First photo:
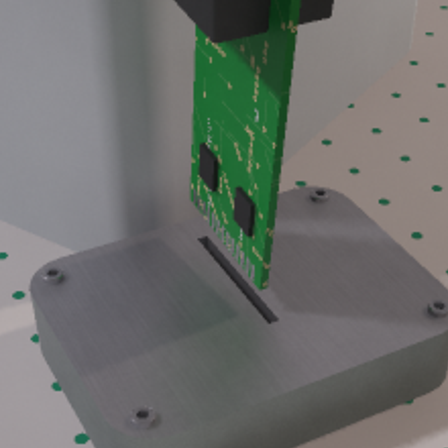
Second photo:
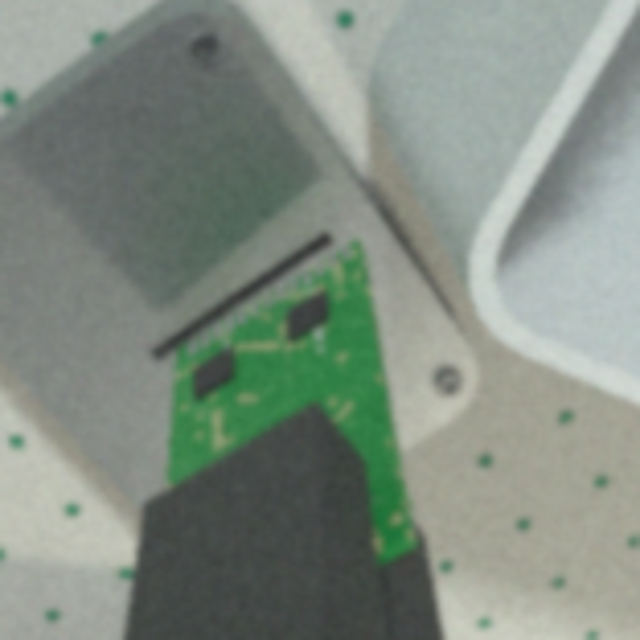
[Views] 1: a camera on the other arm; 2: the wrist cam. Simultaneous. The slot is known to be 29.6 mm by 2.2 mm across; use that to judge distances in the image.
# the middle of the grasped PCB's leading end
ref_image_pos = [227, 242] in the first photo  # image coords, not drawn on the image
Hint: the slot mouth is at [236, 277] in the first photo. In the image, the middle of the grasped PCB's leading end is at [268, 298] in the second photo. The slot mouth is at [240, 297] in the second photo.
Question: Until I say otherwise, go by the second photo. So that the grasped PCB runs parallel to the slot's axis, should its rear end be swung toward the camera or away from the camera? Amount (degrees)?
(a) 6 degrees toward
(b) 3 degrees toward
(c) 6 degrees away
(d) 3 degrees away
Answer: b
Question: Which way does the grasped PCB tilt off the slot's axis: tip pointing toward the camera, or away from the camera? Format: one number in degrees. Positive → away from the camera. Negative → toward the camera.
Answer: -3
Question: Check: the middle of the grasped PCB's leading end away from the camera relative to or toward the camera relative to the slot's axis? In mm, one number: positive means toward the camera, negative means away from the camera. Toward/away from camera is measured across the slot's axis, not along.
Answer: 2
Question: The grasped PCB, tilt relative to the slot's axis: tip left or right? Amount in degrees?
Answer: right, 5 degrees
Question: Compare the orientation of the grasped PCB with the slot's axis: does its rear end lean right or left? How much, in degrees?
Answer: left, 5 degrees
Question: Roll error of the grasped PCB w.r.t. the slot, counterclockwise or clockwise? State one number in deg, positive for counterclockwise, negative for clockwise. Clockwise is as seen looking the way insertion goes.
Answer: 0
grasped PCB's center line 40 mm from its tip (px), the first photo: [240, 53]
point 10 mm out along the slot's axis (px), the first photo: [236, 235]
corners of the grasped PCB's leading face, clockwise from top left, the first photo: [190, 200], [197, 198], [267, 289], [259, 291]
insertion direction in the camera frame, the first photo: [-0.01, 0.72, 0.69]
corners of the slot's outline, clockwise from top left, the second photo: [148, 351], [326, 230], [336, 242], [158, 363]
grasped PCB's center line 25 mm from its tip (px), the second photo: [271, 399]
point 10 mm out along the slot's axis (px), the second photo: [246, 328]
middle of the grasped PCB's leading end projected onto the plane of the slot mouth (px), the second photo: [264, 281]
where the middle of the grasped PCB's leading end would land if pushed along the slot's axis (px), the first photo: [226, 266]
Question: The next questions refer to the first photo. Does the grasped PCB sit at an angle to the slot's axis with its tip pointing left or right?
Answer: left
